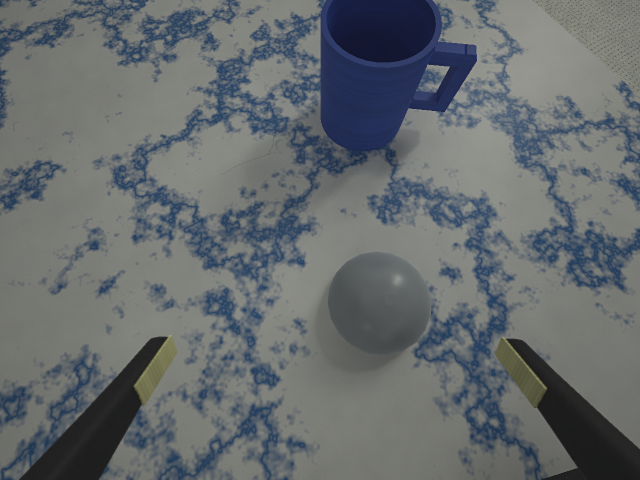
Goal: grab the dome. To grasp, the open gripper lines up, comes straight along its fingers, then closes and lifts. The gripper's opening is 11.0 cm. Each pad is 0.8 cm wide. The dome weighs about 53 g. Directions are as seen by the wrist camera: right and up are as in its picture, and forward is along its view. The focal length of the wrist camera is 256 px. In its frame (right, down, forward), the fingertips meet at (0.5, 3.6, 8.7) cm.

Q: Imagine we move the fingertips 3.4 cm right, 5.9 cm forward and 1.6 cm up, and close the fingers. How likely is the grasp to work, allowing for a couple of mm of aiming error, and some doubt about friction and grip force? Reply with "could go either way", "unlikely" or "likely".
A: unlikely

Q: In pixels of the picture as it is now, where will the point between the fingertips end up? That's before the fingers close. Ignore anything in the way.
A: (388, 275)

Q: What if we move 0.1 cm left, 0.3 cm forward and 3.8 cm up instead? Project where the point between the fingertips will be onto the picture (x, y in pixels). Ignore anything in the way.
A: (331, 232)

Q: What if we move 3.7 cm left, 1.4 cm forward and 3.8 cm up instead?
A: (240, 233)

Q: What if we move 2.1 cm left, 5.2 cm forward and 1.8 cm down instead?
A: (292, 339)

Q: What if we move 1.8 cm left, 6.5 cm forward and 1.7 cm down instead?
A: (298, 328)
